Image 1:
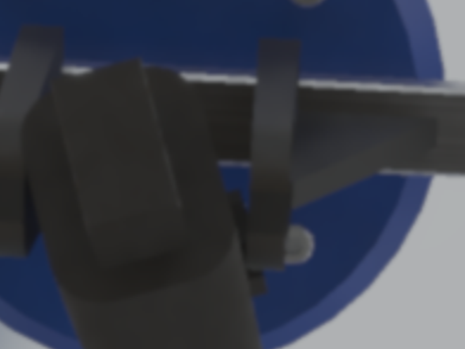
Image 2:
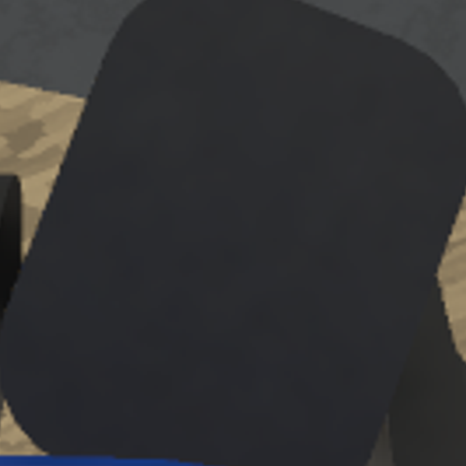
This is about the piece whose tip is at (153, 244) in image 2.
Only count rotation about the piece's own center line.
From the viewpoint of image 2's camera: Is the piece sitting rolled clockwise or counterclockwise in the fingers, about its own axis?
Clockwise
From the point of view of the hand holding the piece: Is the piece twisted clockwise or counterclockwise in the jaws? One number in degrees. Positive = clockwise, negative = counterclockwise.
17
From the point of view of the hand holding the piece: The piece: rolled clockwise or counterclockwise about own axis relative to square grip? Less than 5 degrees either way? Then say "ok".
Clockwise
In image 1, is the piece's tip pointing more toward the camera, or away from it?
Toward
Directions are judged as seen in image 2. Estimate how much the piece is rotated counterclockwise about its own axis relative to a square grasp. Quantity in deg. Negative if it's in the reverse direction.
-17
